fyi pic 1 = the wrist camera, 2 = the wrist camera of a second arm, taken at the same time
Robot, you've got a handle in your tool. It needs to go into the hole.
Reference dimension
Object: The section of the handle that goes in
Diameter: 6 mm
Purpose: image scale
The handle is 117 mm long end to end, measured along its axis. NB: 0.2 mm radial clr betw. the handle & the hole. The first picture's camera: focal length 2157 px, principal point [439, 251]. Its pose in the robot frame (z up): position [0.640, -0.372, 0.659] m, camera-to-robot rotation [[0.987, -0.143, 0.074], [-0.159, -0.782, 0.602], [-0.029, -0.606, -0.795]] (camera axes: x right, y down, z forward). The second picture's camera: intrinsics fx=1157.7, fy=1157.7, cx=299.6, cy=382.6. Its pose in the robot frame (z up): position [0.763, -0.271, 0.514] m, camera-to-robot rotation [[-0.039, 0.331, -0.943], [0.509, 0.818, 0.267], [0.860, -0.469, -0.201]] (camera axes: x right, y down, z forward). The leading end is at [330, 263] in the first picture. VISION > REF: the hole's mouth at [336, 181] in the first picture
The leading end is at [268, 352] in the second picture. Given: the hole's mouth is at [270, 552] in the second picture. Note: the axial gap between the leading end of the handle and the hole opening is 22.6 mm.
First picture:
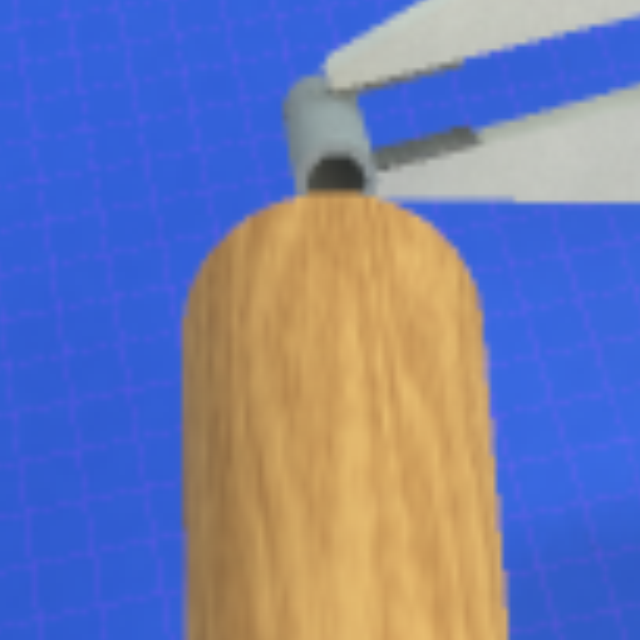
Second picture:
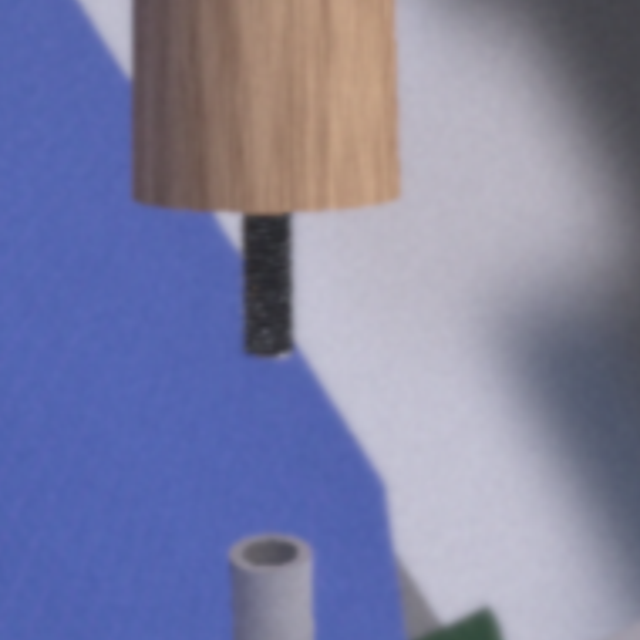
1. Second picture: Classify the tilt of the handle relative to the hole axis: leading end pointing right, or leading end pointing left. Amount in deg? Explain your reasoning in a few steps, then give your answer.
Leading end at [268, 352]
30 mm back along its center line: [264, 62]
If it were straight, that would be at [259, 62]
The difference has a component of 5.2 px right
At about 10.08 px/mm, that's 5.2 / 10.08 = 0.5 mm
Its tail end leans asin(0.5 / 30) = 1° that way, so its leading end points left
Final answer: Left, 1 degree
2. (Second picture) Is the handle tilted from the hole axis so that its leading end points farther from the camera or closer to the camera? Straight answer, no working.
Closer
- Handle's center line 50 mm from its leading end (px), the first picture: [341, 512]
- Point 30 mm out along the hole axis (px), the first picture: [361, 292]
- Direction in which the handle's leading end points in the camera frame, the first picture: [-0.06, -0.38, 0.92]
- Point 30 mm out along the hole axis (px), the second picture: [261, 292]
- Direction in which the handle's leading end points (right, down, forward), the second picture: [0.00, 0.96, 0.27]
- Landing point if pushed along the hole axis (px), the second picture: [274, 542]
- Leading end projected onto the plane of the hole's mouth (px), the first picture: [314, 182]
